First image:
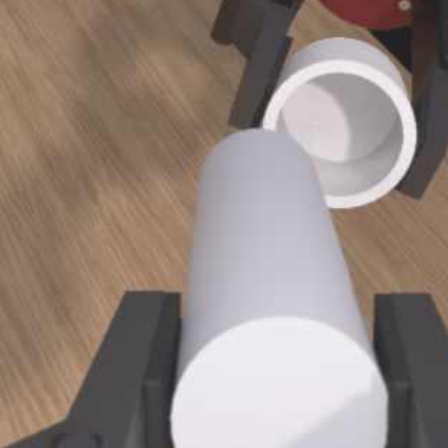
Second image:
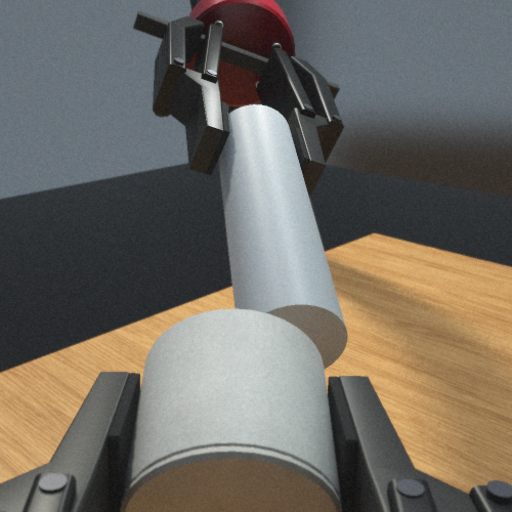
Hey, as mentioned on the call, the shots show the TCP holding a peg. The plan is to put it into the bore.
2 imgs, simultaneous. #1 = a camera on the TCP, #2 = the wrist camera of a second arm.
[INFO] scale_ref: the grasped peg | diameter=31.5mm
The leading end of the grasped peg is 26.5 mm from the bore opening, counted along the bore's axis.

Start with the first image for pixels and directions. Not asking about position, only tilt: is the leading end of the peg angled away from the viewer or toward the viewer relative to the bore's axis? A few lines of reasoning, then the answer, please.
Leading end at (258, 187)
50 mm back along its center line: (265, 256)
If it were straight, that would be at (238, 262)
The difference has a component of 9.1 px toward the viewer
At about 4.46 px/mm, that's 9.1 / 4.46 = 2.0 mm
Its back end leans asin(2.0 / 50) = 2° that way, so its leading end points away from the viewer
Final answer: away
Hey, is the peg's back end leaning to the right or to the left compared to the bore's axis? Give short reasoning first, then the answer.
Leading end at (258, 187)
50 mm back along its center line: (265, 256)
If it were straight, that would be at (238, 262)
The difference has a component of 25.5 px to the right
At about 4.73 px/mm, that's 25.5 / 4.73 = 5.4 mm
Its back end leans asin(5.4 / 50) = 6° that way, so its leading end points to the left
Final answer: right
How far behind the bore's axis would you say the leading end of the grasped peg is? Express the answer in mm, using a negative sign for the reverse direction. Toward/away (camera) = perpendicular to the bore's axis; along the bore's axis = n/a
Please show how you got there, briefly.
The first image: leading end at (258, 187), bore at (339, 135)
The second image: leading end at (293, 343), bore at (234, 376)
Let g be the gap along the axis, d the offset away from the first image's camera, and s the offset to the right in the first image
s ≈ -19.9 mm
In the first image it looks 13.8 mm out along the axis: 0.26 g + 0.96 d + 0.13 s = 13.8
In the second image it looks 9.5 mm out along the axis: 0.73 g - 0.66 d + 0.16 s = 9.5
Solving: g = 26.4 mm, d = 9.9 mm
Final answer: 9.9
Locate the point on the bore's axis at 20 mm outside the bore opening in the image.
(338, 155)
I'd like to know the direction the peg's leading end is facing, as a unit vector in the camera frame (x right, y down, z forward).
[-0.05, -0.16, 0.99]
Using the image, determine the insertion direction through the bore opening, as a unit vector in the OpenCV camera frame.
[0.07, -0.18, 0.98]
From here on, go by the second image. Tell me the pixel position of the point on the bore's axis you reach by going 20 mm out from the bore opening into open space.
(235, 320)
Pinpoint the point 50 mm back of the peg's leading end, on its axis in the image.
(272, 234)
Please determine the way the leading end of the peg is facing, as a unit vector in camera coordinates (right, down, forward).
[0.09, 0.59, -0.80]
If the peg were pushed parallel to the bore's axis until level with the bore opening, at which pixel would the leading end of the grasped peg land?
(299, 417)
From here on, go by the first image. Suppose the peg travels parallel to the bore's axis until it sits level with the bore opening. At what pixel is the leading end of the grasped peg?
(266, 158)
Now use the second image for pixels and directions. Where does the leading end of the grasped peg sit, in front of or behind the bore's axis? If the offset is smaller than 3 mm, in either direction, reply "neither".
behind
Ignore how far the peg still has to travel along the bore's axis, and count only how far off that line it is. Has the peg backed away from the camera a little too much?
Yes
